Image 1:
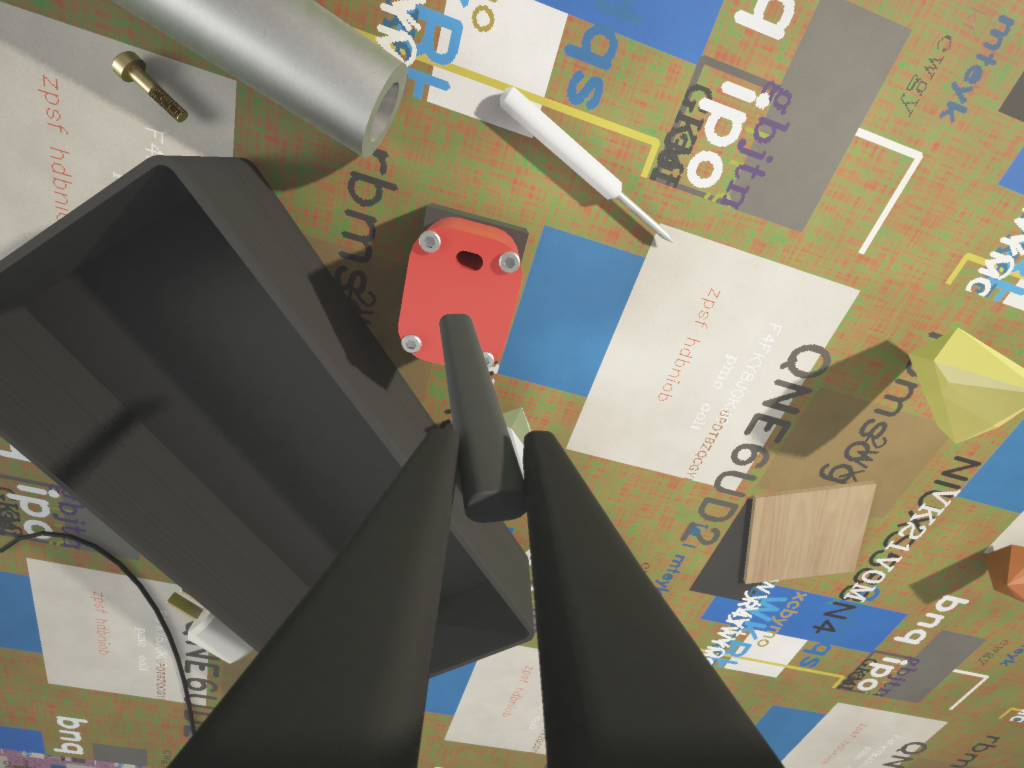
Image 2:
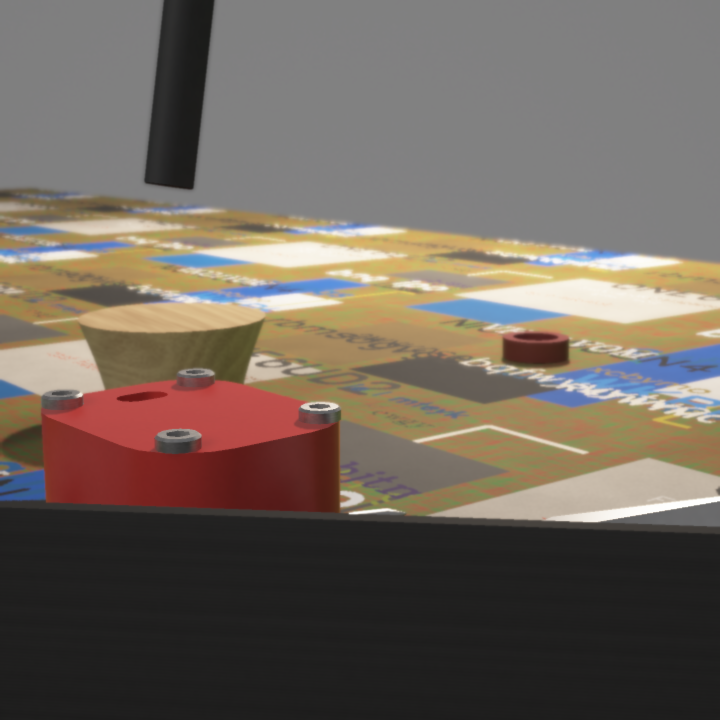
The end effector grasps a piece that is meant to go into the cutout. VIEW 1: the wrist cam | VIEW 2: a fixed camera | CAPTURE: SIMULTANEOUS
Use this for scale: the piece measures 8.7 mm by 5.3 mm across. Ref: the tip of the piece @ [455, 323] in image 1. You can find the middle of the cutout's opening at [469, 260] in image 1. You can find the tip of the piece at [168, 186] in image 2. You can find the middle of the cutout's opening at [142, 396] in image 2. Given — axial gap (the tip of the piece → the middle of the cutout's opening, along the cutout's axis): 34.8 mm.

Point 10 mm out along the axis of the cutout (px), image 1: [467, 267]
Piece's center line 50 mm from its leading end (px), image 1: [480, 428]
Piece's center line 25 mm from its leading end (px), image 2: [186, 23]
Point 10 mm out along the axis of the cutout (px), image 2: [140, 336]
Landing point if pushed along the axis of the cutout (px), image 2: [176, 405]
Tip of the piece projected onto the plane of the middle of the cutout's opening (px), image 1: [464, 290]
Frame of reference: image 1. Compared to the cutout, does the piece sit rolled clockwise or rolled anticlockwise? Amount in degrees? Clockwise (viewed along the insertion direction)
Anticlockwise, 12.2°
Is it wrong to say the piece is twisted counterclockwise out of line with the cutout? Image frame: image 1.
No
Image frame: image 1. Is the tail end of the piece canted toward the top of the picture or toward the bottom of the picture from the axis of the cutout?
Down
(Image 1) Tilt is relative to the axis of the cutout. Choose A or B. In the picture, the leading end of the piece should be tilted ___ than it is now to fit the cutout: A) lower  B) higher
A
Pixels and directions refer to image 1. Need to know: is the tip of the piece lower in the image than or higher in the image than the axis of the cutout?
Lower
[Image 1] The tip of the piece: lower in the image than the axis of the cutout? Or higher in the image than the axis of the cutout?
Lower
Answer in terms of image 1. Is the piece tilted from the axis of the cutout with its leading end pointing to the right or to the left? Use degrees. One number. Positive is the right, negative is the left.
-9.0
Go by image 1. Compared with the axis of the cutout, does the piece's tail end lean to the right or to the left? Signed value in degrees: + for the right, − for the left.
9.0
